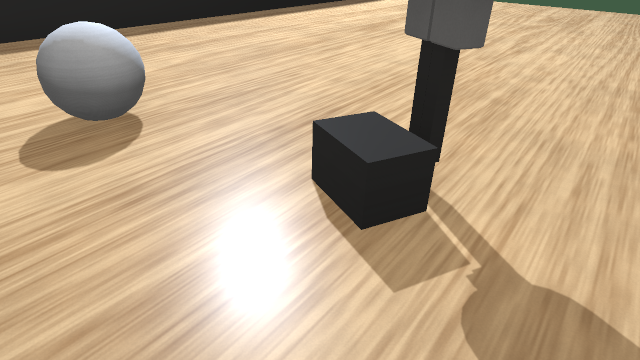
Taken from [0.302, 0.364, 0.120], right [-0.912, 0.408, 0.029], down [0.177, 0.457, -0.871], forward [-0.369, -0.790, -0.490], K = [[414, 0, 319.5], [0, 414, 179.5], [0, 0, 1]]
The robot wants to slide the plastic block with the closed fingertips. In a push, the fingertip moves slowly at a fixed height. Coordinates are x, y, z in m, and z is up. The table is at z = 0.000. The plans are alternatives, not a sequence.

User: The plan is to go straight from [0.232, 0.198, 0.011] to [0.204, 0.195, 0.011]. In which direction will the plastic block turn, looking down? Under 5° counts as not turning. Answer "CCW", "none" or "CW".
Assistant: none

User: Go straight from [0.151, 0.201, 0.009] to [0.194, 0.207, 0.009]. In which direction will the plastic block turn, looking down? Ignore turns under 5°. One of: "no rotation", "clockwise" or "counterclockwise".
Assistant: clockwise

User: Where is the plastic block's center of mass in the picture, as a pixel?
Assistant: [368, 165]

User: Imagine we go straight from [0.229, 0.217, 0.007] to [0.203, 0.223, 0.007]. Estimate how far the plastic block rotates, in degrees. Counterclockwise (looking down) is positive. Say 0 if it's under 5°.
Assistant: 22

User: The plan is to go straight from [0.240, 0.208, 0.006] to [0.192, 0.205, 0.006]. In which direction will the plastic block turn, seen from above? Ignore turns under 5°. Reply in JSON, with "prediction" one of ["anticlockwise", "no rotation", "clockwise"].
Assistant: {"prediction": "anticlockwise"}

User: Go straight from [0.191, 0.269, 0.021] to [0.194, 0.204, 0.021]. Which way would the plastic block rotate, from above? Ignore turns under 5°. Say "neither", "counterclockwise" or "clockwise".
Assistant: neither

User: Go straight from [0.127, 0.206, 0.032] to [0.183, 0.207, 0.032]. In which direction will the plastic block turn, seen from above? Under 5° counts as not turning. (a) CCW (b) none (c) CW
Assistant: c

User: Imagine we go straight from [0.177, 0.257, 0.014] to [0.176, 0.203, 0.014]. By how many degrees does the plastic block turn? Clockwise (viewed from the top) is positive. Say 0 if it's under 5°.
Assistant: -27

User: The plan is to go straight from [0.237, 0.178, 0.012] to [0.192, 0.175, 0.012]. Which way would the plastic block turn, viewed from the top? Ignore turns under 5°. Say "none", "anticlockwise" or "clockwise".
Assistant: clockwise

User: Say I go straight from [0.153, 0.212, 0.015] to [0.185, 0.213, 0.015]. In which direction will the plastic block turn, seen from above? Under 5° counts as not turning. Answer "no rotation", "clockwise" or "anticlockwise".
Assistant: clockwise
